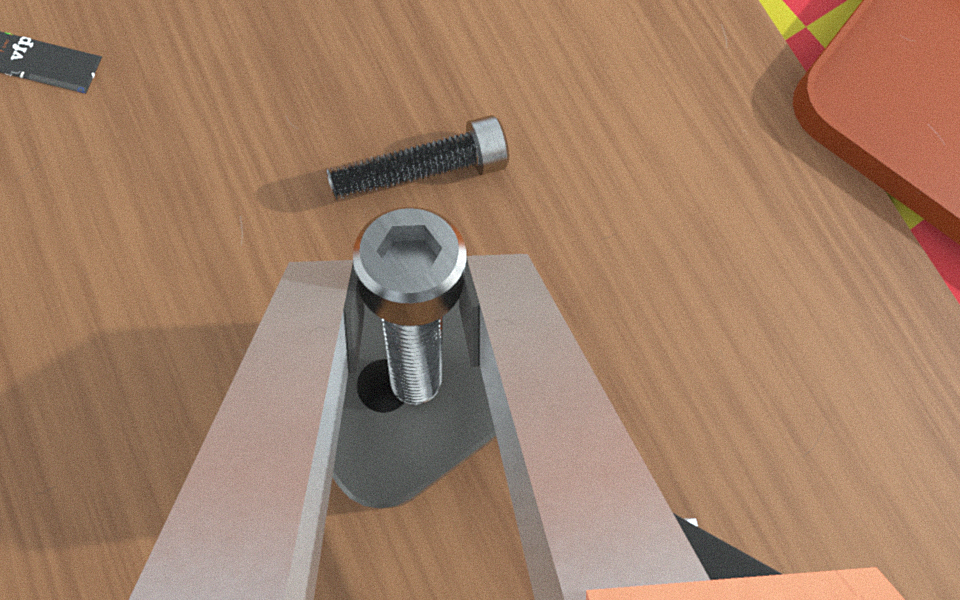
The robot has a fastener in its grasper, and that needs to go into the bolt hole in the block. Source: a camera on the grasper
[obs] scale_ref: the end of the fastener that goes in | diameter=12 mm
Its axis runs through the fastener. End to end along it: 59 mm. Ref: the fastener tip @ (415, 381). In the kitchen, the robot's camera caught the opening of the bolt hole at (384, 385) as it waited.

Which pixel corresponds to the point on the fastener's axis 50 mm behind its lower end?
(410, 276)
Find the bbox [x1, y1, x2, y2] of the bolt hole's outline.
[356, 358, 411, 412]
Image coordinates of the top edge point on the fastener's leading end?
(416, 359)
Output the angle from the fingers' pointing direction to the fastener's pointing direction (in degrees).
48.2°
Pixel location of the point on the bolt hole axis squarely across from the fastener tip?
(383, 383)
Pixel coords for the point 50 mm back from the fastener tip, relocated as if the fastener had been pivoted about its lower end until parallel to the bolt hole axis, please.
(415, 333)
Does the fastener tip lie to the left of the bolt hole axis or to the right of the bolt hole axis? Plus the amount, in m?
Right, 0.008 m
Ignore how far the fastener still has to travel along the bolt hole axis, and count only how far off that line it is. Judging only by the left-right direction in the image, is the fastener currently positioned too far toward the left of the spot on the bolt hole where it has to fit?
No
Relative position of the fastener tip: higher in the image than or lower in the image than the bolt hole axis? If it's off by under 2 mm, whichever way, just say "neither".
neither
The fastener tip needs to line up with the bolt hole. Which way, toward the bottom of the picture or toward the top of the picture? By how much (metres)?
Down, 0.001 m
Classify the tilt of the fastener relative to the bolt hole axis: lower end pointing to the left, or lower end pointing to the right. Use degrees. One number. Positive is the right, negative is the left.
1.2
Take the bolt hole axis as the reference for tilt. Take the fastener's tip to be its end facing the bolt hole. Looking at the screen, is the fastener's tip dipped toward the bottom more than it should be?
Yes
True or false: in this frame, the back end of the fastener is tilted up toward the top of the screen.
True
